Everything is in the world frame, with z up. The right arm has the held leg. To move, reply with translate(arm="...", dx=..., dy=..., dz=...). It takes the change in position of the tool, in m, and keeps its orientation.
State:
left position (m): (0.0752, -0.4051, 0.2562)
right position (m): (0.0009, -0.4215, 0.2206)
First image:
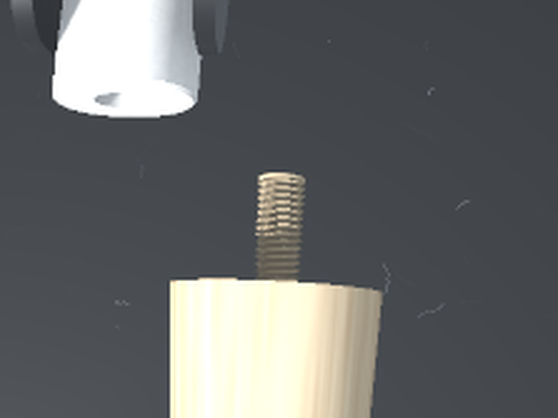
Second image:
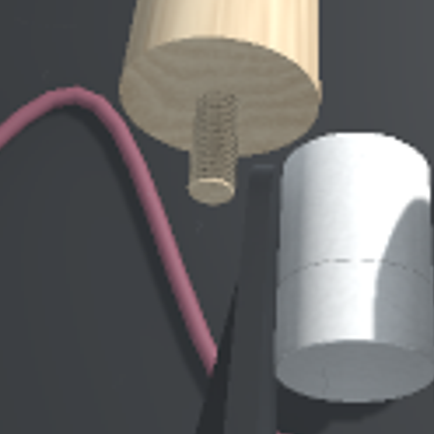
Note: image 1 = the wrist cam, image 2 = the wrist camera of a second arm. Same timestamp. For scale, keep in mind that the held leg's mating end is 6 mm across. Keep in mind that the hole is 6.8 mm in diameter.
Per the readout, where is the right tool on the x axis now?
0.0009 m
